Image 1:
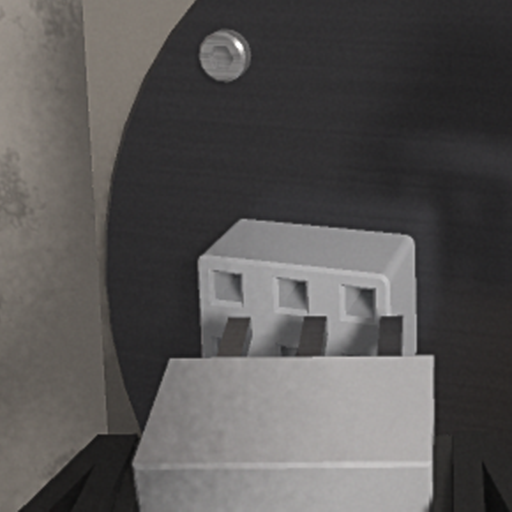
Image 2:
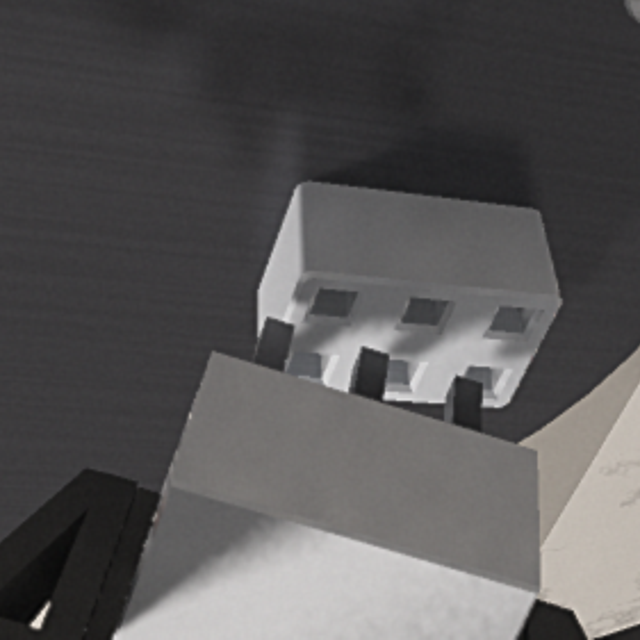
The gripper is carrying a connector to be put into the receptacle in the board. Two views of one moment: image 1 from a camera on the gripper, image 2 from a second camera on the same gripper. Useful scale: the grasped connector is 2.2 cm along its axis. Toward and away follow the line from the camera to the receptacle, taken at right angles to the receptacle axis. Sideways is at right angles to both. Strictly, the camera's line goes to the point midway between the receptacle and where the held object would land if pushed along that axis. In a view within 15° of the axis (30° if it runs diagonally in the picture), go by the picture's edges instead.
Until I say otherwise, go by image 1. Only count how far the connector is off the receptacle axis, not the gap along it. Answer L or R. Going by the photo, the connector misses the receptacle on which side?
R
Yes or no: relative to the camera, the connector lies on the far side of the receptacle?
No
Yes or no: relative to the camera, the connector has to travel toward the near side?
No
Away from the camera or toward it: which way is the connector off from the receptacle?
toward
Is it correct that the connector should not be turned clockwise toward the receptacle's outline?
Yes
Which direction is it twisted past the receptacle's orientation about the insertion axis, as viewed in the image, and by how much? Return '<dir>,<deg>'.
clockwise,2
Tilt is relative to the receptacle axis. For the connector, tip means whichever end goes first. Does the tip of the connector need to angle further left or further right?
Further right
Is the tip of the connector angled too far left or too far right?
Too far left
